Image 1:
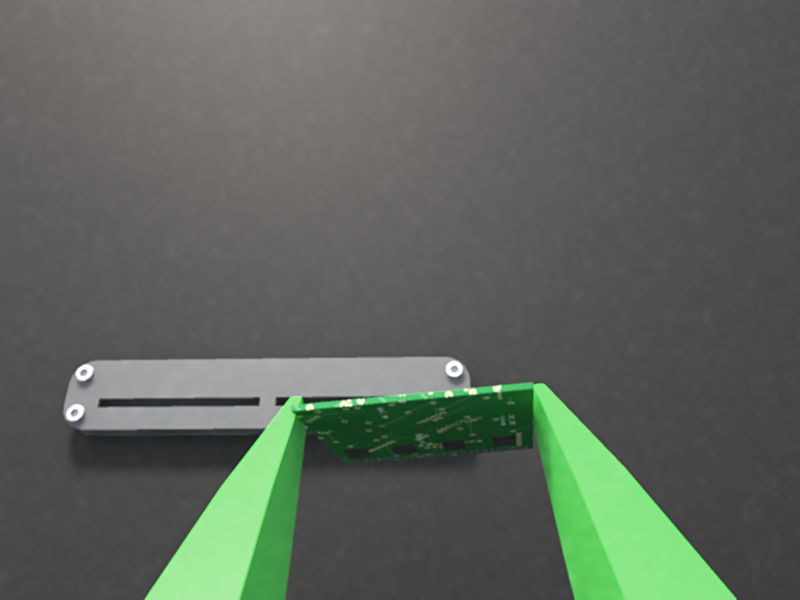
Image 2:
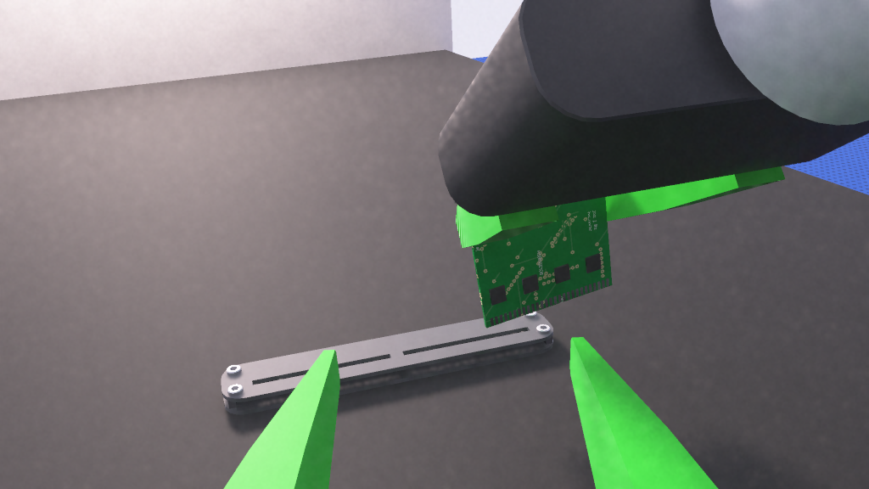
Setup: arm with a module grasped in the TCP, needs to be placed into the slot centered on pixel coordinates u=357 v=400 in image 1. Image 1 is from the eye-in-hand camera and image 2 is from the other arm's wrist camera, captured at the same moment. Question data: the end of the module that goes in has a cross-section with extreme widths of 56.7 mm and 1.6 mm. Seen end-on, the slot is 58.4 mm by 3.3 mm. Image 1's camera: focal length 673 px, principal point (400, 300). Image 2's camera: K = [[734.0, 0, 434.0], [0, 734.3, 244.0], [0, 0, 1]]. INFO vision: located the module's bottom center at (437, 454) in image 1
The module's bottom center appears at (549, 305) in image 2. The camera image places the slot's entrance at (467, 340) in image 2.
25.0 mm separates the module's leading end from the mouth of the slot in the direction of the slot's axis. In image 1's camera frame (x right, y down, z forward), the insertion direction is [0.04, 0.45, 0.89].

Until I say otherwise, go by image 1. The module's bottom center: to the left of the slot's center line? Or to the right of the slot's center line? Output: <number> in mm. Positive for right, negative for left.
22.9

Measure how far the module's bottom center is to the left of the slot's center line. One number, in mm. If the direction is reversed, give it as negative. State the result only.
-22.9

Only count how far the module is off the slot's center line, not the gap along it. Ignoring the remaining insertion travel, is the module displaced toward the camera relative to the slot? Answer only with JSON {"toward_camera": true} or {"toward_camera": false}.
{"toward_camera": true}

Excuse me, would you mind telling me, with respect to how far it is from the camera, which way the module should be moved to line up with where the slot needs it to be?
Farther from the camera

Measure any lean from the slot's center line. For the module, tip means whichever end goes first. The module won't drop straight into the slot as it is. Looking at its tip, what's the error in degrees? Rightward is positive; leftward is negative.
+7.5°

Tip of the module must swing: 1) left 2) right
1

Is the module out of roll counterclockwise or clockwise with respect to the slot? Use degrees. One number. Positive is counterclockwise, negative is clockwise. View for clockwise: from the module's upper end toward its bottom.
2.5

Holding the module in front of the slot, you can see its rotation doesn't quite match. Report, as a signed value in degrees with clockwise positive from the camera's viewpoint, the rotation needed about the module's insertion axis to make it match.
+2.5 degrees
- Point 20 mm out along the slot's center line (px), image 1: (351, 381)
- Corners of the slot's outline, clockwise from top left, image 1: (275, 397), (440, 395), (440, 404), (275, 405)
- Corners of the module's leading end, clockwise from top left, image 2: (487, 326), (608, 284), (610, 286), (488, 327)
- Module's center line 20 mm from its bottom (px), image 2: (544, 262)
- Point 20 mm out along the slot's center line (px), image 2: (465, 300)
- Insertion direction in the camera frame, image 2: [0.05, 0.91, 0.40]
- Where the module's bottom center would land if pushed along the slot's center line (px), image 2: (548, 358)
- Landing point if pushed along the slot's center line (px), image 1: (436, 472)
